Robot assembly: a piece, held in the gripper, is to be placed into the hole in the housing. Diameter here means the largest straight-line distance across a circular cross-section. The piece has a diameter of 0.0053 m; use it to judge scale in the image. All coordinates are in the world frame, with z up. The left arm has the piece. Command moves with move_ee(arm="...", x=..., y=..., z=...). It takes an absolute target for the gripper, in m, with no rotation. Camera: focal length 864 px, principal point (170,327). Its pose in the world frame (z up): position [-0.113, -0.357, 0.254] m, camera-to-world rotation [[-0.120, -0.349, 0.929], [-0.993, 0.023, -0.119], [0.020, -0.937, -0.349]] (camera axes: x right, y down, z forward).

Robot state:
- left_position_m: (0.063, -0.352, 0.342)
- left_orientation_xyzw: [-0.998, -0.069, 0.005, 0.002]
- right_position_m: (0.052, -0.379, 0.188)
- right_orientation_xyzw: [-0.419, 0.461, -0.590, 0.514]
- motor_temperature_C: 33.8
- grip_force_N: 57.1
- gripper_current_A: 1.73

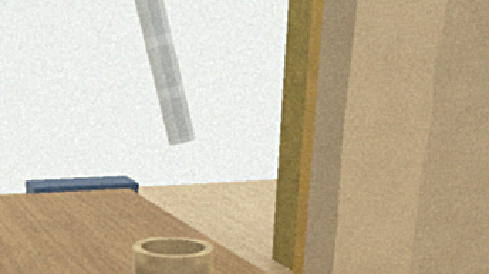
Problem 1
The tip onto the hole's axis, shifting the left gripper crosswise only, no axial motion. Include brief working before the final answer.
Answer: Now at (0.063, -0.352, 0.342)
Move by (-0.002, 0.002, 0.000)
x: 0.063 - 0.002 = 0.061
y: -0.352 + 0.002 = -0.350
z: 0.342 + 0.000 = 0.342
Final answer: move_ee(arm="left", x=0.061, y=-0.350, z=0.342)
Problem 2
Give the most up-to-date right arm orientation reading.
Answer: [-0.419, 0.461, -0.590, 0.514]
